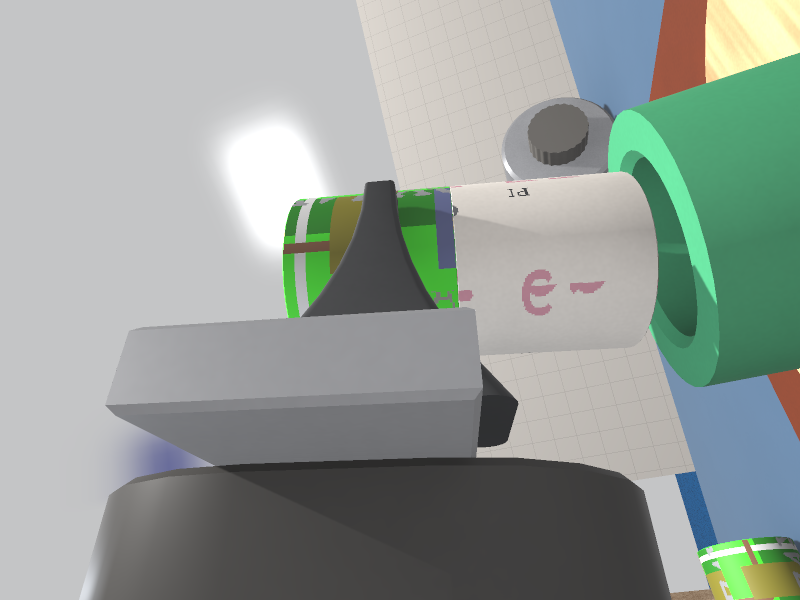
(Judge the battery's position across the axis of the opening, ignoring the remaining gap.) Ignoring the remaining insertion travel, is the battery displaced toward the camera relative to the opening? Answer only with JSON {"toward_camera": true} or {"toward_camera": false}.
{"toward_camera": false}

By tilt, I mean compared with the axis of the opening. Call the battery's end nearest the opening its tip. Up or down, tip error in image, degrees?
Down 11°

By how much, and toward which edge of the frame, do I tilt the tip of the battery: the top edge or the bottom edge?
11° toward the top edge

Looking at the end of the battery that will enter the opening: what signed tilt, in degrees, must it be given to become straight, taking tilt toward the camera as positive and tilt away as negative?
9°

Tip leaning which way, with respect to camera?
Away from the camera.

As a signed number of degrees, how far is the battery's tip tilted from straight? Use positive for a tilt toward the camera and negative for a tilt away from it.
-9°
